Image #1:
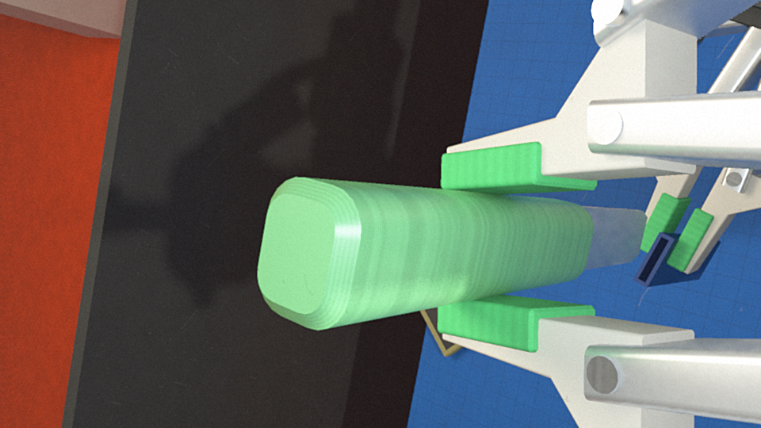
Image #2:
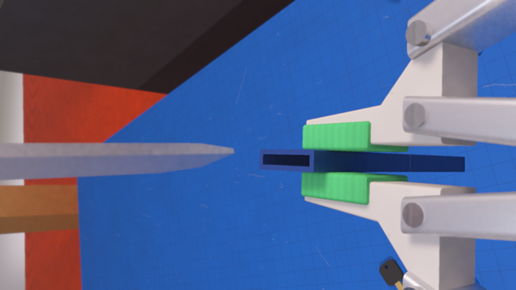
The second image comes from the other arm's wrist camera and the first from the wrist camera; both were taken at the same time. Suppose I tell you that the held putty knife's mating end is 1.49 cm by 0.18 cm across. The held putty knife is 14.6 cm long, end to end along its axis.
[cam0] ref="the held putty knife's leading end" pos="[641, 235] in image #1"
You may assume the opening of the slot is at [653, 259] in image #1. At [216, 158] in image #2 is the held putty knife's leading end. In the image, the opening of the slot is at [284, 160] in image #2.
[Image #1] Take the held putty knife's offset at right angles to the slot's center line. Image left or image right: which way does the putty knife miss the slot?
Image right

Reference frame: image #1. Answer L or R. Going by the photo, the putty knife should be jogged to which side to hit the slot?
L

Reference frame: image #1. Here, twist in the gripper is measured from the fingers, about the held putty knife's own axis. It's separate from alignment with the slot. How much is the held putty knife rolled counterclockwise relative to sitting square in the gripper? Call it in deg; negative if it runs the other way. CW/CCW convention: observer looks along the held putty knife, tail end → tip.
-13

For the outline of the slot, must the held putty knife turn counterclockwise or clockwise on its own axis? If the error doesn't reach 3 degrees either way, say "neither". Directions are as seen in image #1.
Clockwise

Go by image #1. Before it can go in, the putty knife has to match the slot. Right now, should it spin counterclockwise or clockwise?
clockwise

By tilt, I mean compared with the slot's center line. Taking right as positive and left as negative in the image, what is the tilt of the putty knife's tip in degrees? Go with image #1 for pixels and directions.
-2°

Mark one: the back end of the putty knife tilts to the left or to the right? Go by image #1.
right

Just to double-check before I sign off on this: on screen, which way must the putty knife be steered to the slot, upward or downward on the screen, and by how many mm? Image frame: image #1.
Downward, 7.4 mm

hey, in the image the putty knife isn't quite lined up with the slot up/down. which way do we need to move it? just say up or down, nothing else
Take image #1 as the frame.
down

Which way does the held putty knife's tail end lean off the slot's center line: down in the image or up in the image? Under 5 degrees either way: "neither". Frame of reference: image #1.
neither

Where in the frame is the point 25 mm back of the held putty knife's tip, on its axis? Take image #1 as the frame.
[616, 236]

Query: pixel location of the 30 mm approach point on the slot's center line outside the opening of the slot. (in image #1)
[623, 260]

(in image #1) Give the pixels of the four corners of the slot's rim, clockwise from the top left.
[661, 236], [669, 240], [645, 282], [637, 278]

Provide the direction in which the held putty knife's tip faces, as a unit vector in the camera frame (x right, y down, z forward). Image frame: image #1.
[0.59, 0.02, 0.80]

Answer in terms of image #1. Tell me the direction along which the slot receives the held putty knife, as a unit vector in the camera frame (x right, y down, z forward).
[0.62, 0.05, 0.79]

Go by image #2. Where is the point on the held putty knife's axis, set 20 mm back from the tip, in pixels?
[110, 160]

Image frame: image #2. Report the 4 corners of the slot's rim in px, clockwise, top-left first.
[263, 153], [309, 154], [309, 166], [262, 164]

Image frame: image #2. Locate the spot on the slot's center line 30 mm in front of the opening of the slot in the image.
[173, 157]

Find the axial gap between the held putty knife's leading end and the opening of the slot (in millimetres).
25.9

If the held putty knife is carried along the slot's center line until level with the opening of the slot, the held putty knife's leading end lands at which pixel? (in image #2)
[311, 160]

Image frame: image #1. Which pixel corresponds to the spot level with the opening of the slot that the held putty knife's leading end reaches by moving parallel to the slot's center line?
[665, 237]

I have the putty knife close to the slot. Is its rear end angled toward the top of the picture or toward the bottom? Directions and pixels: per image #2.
Bottom
